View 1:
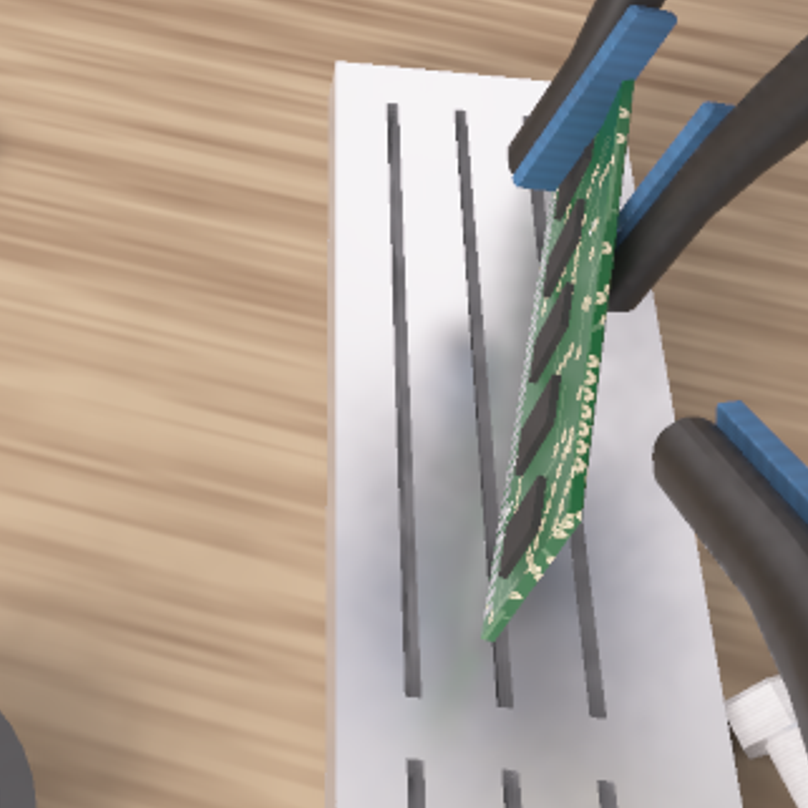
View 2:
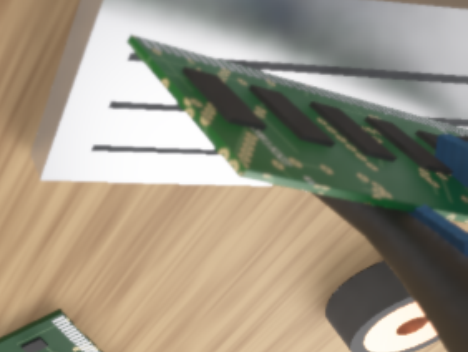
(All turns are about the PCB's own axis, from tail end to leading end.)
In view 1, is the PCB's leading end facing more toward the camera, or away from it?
Away
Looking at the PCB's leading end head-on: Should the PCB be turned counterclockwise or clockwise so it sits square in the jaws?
Clockwise
